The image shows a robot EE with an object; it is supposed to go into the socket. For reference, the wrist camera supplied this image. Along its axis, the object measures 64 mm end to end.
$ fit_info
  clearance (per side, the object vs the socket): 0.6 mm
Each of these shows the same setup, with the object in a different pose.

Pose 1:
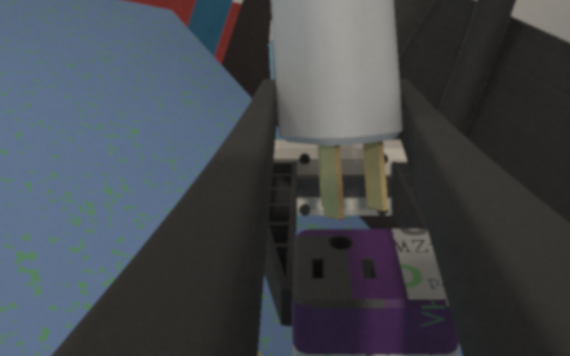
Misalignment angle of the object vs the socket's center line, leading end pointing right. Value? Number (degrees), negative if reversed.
5
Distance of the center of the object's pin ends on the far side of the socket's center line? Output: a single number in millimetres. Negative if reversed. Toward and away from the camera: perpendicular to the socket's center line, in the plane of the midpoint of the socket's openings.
-6
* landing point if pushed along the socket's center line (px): (342, 269)
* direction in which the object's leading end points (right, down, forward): [0.06, 0.99, -0.08]
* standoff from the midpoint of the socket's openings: 17 mm

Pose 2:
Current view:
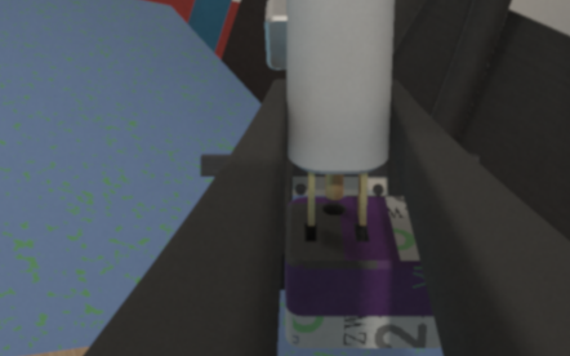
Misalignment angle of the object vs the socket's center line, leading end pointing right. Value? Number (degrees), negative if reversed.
0
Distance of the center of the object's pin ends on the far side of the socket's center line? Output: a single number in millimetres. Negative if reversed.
0
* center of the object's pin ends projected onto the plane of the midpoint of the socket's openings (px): (335, 220)
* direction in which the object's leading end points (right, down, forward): [0.00, 0.96, 0.26]
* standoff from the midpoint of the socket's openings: 4 mm

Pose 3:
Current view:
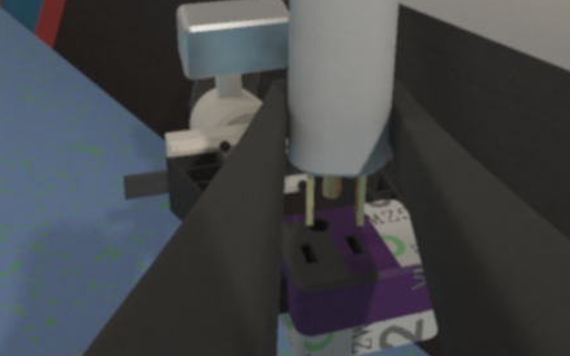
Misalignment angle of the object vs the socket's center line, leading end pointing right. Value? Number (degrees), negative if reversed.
-1
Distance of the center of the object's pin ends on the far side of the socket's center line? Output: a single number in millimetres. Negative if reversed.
-2
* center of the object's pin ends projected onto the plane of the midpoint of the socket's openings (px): (331, 242)
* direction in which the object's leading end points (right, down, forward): [-0.02, 0.95, 0.30]
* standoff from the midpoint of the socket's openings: 11 mm

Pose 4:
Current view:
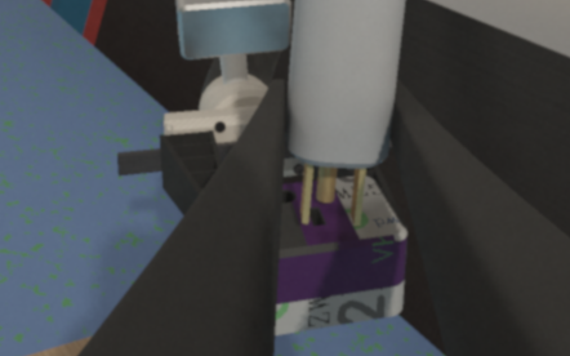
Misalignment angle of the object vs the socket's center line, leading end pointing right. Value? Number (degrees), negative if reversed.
-4
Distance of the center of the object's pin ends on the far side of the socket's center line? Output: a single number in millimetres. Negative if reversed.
-5
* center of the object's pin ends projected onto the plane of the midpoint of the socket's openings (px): (327, 220)
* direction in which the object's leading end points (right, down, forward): [-0.08, 0.98, 0.17]
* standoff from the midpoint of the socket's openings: 3 mm

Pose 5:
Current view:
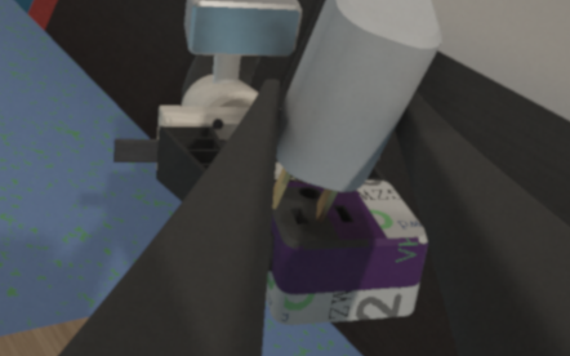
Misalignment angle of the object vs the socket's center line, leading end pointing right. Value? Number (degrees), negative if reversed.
-13
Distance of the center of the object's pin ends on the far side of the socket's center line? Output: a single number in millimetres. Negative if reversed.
-2
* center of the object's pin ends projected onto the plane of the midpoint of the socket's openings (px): (296, 204)
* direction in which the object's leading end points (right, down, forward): [-0.33, 0.81, 0.49]
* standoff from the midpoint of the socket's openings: 4 mm

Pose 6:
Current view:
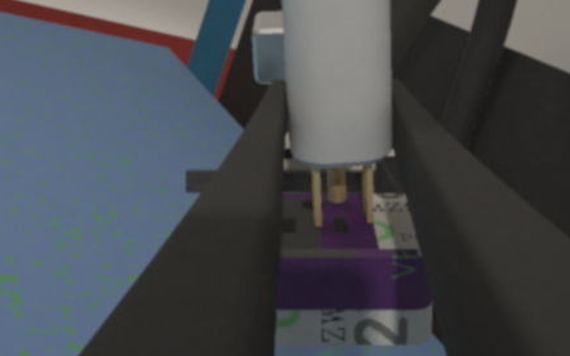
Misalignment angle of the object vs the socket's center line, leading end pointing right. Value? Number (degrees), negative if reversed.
2
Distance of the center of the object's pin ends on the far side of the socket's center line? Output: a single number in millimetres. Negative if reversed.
1
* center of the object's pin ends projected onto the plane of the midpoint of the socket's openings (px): (340, 214)
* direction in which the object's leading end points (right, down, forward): [0.04, 0.98, 0.17]
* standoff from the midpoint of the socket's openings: 1 mm

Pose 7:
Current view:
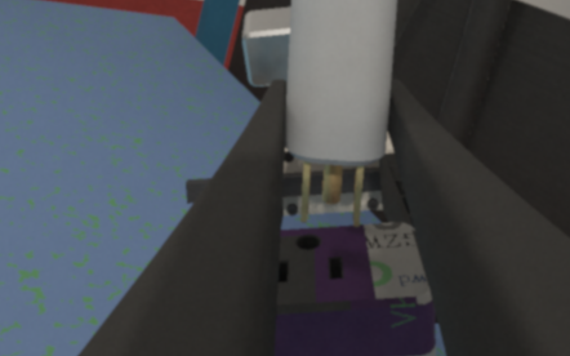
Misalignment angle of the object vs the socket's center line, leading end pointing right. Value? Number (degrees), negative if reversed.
-7
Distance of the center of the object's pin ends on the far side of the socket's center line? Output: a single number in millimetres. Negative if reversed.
8
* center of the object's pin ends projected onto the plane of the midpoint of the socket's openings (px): (332, 234)
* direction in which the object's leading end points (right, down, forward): [-0.05, 0.99, 0.14]
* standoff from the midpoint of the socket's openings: 7 mm

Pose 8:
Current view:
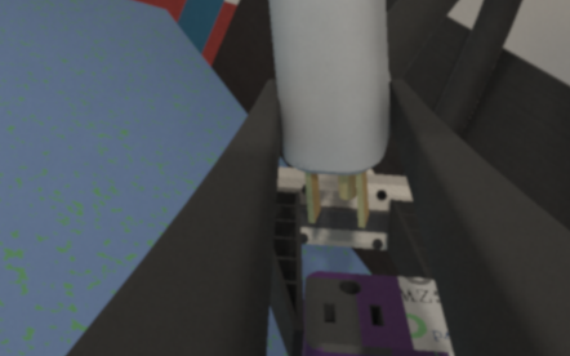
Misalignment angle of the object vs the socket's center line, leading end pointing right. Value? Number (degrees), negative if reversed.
9
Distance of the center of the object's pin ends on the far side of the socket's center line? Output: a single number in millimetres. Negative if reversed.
-4
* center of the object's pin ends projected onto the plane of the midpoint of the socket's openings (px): (332, 306)
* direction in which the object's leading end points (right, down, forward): [0.08, 0.96, 0.27]
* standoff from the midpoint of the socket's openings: 30 mm
